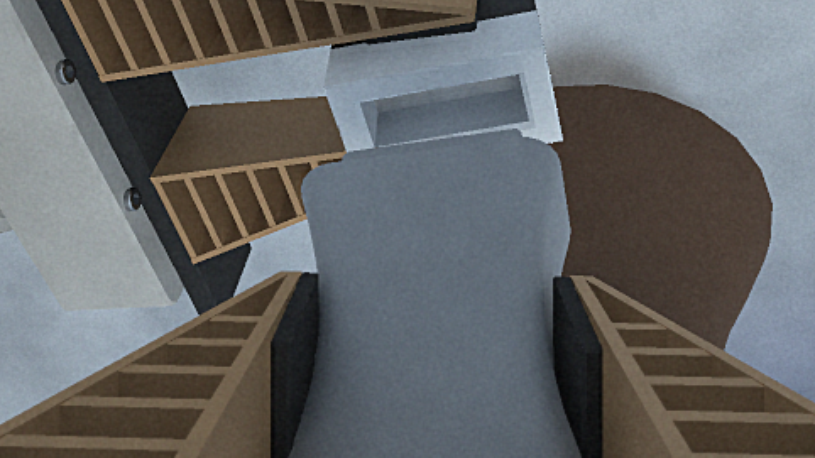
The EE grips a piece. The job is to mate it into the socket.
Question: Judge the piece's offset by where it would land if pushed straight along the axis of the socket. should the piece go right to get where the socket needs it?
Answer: yes
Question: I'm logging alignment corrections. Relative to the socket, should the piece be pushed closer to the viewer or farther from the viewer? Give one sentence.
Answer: It should be pushed farther from the viewer.
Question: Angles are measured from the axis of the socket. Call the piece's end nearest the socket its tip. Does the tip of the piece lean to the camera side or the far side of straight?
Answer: It leans to the far side, by 2°.
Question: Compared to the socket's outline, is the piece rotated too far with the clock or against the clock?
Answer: with
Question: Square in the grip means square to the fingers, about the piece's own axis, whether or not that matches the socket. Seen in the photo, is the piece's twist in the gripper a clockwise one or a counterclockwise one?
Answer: It's a counterclockwise twist.
